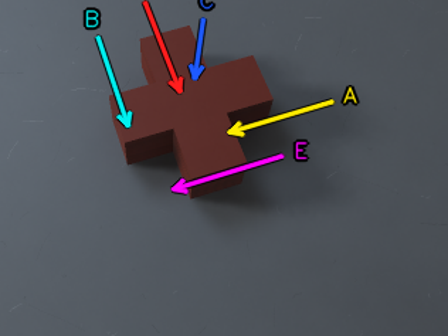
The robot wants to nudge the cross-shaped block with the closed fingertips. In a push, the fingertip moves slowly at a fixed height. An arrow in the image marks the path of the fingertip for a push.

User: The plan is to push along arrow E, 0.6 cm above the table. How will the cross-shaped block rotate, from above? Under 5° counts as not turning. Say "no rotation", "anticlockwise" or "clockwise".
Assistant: clockwise
